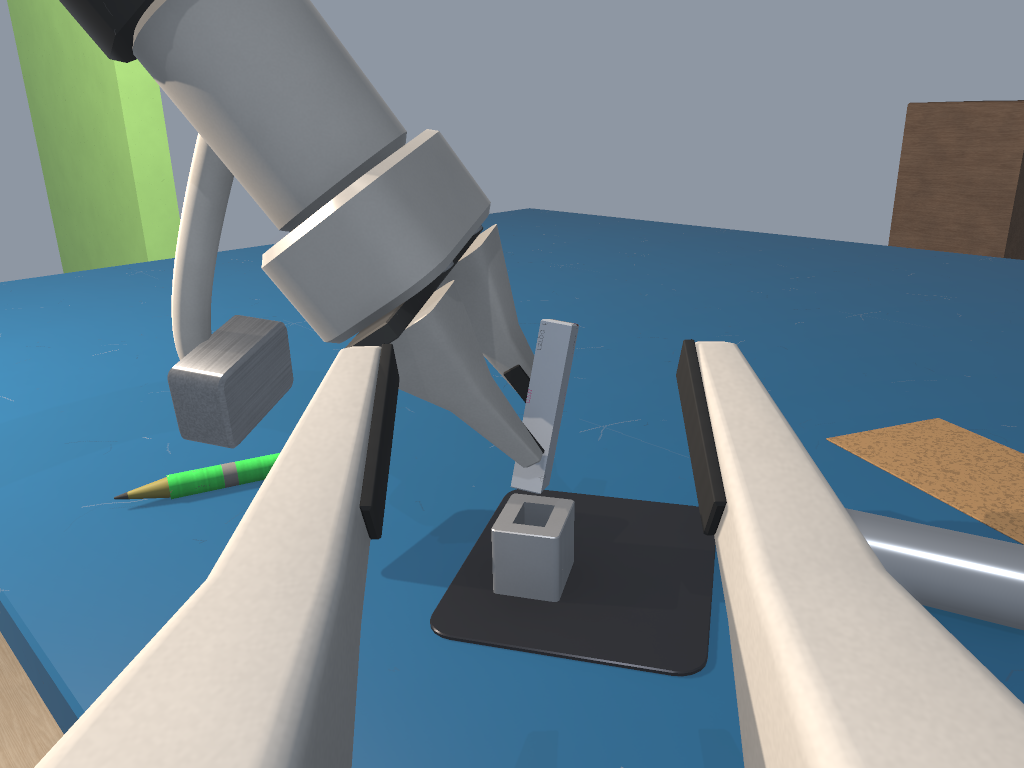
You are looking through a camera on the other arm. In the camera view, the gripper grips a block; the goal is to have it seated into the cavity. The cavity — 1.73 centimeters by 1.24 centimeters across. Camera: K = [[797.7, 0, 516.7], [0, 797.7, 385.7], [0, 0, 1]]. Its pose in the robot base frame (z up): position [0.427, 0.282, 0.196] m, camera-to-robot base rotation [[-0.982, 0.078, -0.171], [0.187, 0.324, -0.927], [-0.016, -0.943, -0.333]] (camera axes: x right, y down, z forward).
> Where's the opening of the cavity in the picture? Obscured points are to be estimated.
[534, 514]

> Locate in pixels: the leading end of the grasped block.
[530, 486]

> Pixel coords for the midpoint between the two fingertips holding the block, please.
[543, 437]

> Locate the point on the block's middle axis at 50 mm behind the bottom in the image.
[554, 356]

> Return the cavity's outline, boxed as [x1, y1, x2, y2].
[512, 502, 555, 527]

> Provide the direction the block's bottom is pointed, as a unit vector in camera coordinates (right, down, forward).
[-0.18, 0.98, 0.13]

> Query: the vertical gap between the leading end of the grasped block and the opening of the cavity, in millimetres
11.4 mm

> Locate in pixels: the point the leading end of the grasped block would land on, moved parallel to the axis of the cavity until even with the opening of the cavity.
[530, 513]

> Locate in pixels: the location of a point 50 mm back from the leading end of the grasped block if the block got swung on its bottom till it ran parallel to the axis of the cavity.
[528, 359]

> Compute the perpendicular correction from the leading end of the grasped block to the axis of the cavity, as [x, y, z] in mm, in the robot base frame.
[-1.3, 0.7, 0.0]

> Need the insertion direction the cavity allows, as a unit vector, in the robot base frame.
[0.00, 0.00, -1.00]

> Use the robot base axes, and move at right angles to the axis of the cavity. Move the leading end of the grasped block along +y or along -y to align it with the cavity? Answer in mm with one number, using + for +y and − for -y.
+0.7

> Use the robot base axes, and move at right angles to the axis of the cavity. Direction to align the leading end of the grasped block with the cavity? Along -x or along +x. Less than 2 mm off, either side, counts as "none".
none

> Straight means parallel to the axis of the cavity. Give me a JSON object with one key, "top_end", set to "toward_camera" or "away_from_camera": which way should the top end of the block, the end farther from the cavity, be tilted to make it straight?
{"top_end": "toward_camera"}

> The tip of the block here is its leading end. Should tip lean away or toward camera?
away

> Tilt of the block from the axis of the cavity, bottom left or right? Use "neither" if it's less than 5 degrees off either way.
Left

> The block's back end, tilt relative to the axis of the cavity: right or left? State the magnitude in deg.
Right, 11 degrees

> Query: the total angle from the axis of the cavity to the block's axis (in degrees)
16 degrees
